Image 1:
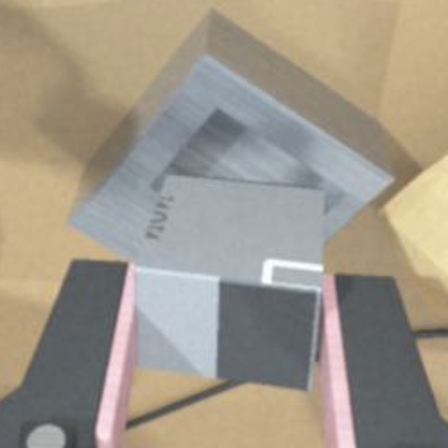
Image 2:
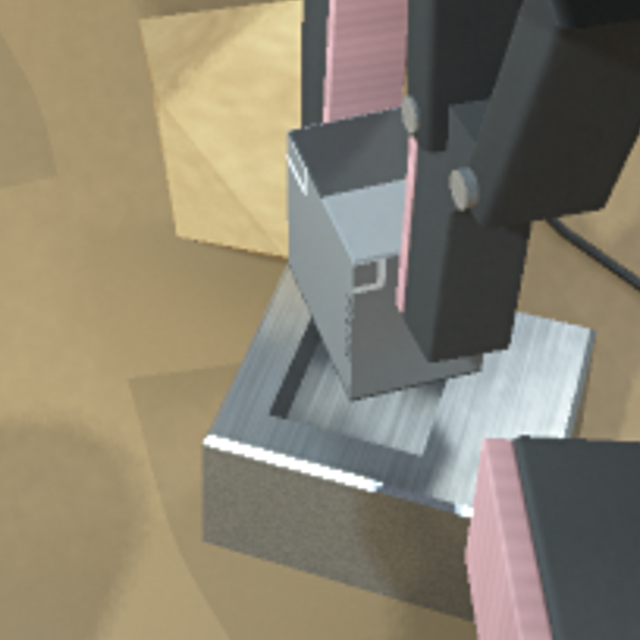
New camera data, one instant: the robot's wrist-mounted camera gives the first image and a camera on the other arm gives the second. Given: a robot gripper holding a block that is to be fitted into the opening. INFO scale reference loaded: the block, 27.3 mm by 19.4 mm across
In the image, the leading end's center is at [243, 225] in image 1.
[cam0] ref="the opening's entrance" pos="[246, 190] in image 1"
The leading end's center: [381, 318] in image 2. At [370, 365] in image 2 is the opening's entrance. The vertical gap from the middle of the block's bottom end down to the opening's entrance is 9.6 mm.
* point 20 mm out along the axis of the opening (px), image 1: [245, 260]
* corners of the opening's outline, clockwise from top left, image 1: [217, 107], [348, 193], [273, 264], [148, 187]
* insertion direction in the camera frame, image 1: [0.10, -0.48, 0.87]
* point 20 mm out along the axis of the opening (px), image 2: [378, 261]
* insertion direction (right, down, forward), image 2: [0.05, 0.85, 0.53]
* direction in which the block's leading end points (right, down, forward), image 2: [0.10, 0.78, 0.61]
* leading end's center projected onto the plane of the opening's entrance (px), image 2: [377, 367]
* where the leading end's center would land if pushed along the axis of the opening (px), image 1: [243, 193]
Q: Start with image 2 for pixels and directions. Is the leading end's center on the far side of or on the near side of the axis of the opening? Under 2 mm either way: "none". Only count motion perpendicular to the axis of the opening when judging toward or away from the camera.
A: none
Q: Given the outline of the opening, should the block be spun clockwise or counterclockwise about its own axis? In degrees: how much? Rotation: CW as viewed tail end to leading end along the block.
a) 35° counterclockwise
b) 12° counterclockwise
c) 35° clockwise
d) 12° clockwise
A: c
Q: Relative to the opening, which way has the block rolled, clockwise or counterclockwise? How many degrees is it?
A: 35° counterclockwise
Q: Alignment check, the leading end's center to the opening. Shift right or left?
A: left
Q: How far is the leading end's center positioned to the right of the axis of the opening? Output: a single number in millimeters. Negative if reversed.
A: 1.0
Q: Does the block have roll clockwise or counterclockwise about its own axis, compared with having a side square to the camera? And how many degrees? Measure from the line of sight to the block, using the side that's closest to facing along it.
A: 22° counterclockwise
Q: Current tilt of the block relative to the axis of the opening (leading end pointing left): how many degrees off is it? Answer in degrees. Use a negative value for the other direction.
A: -1
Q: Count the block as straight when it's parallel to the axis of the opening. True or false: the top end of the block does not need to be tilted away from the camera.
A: False
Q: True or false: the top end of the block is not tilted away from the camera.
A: True
